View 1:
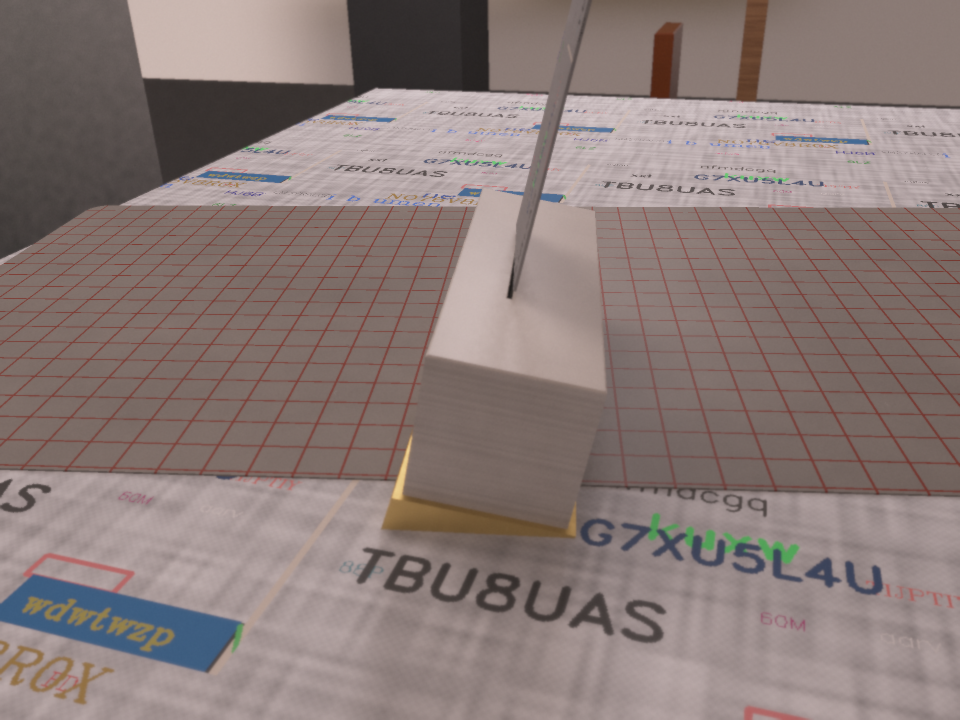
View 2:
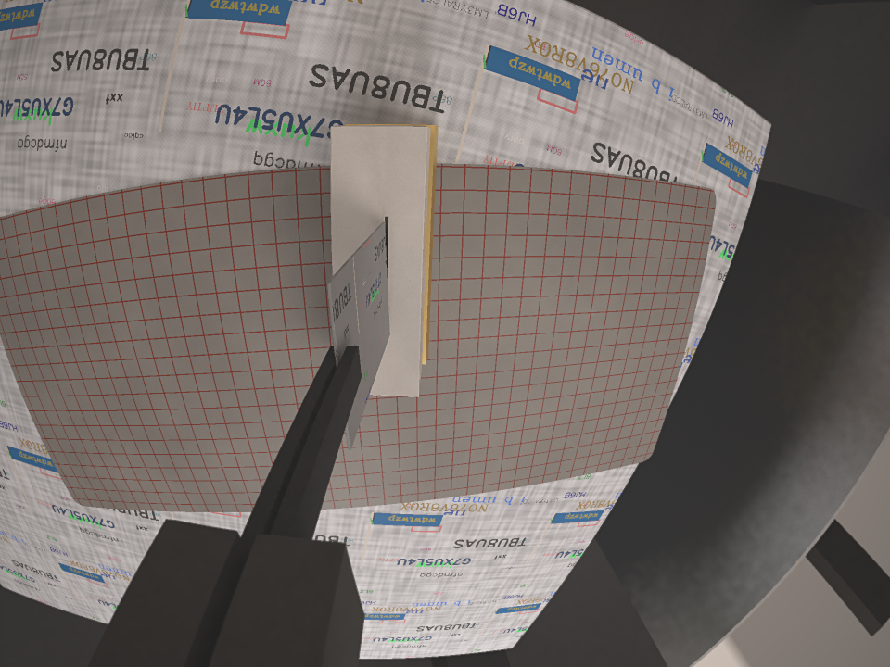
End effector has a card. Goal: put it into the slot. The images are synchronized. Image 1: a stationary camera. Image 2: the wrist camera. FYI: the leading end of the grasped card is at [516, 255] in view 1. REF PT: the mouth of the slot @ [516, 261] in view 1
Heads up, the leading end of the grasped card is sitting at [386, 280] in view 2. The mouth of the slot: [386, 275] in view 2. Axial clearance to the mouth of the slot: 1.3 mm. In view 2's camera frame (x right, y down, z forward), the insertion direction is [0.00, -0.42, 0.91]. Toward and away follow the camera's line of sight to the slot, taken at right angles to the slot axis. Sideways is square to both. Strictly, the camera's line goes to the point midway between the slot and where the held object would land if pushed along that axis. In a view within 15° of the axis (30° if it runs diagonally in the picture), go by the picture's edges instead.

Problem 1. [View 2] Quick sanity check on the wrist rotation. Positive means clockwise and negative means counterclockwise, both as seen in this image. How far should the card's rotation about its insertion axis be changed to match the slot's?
3°
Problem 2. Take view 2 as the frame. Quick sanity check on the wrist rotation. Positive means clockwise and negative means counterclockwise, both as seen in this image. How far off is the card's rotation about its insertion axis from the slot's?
-3°
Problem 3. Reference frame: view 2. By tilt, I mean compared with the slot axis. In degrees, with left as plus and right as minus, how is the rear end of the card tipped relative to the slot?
+2°
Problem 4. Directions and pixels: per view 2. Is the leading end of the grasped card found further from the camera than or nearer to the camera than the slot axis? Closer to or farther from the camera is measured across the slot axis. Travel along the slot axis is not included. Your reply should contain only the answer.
further
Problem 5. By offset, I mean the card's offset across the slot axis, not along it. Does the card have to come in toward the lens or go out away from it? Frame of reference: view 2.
in
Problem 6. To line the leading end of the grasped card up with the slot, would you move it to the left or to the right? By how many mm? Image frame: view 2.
1.0 mm left
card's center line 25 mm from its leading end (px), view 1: [536, 173]
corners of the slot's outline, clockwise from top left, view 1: [518, 231], [523, 232], [512, 298], [507, 296]
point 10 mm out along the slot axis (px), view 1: [522, 229]
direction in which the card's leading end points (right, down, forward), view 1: [-0.21, 0.86, 0.47]
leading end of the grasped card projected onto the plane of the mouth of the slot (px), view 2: [386, 279]
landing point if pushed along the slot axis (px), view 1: [515, 259]
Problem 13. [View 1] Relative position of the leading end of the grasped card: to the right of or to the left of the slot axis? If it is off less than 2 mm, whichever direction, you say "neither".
neither
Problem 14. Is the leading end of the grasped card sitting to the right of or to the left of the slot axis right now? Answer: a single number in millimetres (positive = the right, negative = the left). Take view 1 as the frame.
-0.4
